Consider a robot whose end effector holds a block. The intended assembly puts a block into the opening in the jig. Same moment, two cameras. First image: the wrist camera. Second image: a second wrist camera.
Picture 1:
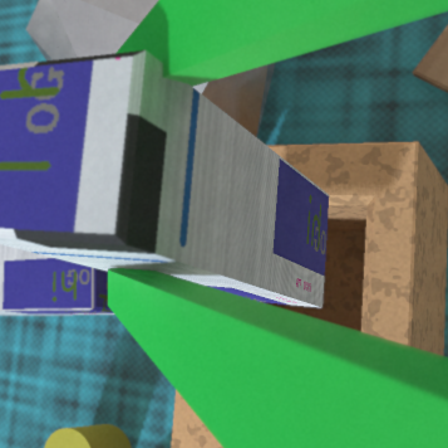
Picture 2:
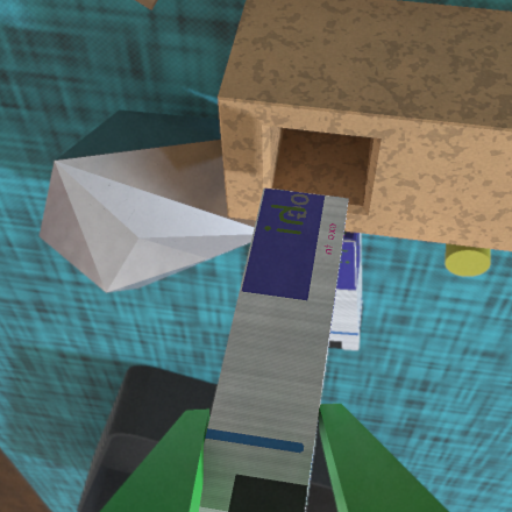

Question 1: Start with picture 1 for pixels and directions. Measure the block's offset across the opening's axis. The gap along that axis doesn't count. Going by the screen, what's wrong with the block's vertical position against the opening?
It's high
